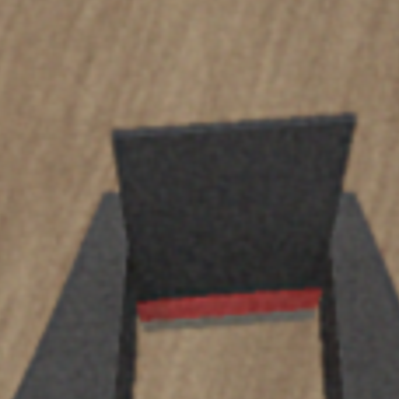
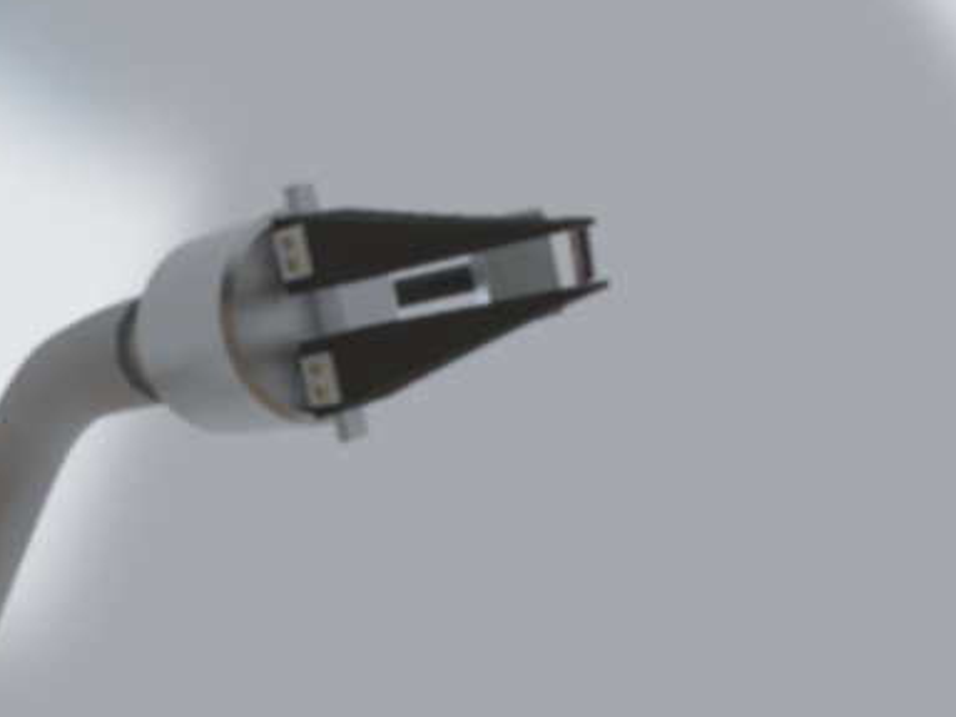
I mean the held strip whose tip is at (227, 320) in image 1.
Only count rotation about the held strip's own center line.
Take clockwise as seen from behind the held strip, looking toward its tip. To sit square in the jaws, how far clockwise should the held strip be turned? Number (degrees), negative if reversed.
5
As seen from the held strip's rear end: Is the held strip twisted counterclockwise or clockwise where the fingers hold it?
counterclockwise
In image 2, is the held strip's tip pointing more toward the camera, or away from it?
toward
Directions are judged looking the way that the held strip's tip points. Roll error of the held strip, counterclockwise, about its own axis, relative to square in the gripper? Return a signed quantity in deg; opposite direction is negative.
5
